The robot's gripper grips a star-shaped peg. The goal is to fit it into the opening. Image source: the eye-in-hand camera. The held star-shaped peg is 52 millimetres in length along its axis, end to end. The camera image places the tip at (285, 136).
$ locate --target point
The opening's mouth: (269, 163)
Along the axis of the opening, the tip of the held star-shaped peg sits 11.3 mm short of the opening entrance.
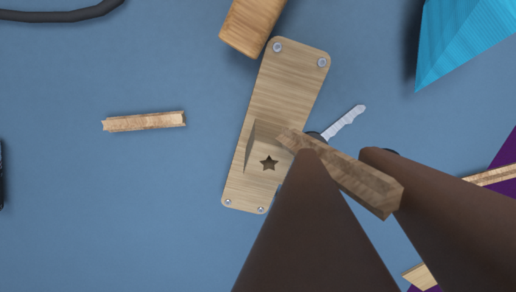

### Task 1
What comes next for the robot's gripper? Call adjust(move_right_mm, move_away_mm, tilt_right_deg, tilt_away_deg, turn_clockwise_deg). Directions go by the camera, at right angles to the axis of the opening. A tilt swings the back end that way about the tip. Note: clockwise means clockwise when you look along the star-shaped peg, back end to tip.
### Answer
adjust(-9.8, 19.3, -21, 3, 19)
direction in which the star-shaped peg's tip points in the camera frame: [-0.35, -0.32, 0.88]
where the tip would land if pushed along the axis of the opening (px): (283, 126)
